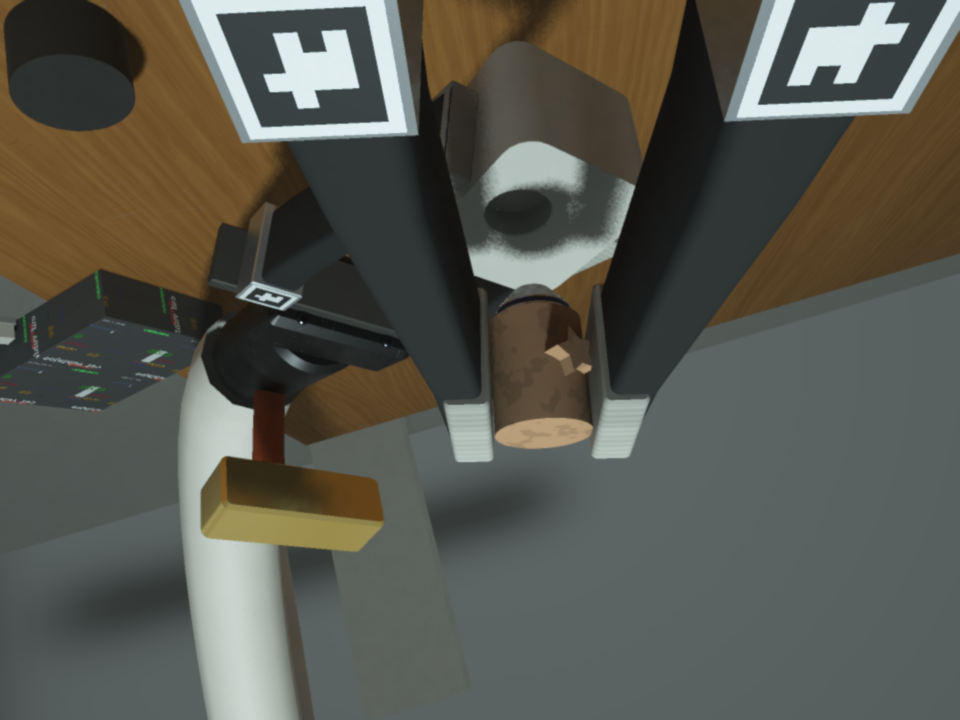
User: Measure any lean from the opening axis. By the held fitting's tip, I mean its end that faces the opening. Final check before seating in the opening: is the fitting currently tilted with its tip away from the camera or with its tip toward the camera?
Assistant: It is tilted with its tip 6° toward the camera.
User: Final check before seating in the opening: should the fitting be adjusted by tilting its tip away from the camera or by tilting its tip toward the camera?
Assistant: It should be adjusted by tilting its tip 6° away from the camera.
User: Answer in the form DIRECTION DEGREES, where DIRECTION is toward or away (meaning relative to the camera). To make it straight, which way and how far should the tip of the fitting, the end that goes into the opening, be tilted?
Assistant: away 6
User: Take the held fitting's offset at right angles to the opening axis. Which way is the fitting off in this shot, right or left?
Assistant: It's off to the right.
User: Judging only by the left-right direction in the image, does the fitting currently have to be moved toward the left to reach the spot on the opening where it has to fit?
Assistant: Yes
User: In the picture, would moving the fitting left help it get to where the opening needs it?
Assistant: Yes
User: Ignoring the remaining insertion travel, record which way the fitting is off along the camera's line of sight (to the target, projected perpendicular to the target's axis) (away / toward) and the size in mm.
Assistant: Toward, 5 mm
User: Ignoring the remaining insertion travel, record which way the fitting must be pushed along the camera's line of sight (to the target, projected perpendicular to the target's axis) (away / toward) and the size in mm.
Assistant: Away, 5 mm
